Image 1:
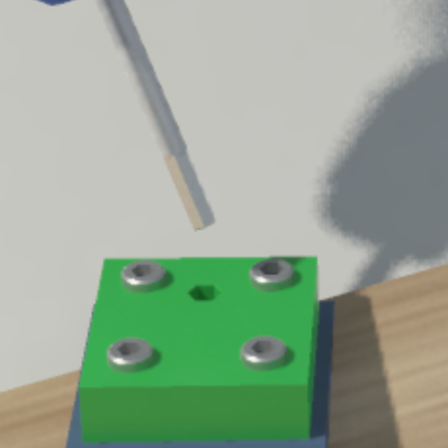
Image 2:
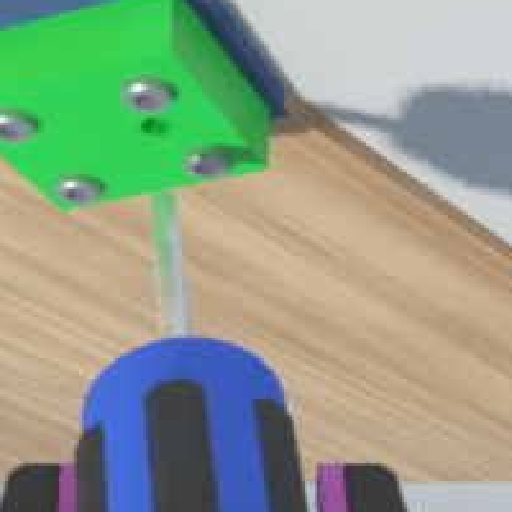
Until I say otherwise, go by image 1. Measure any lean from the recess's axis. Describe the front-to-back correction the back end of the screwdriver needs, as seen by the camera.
Leaning toward the camera

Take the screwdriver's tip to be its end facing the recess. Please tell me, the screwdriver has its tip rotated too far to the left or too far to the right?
Too far to the right.

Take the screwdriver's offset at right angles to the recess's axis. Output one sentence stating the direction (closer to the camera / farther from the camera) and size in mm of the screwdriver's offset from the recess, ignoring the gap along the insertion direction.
The screwdriver is 1 mm farther from the camera.

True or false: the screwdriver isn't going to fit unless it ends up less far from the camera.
True

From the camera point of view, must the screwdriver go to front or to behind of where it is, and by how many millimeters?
To front, 1 mm
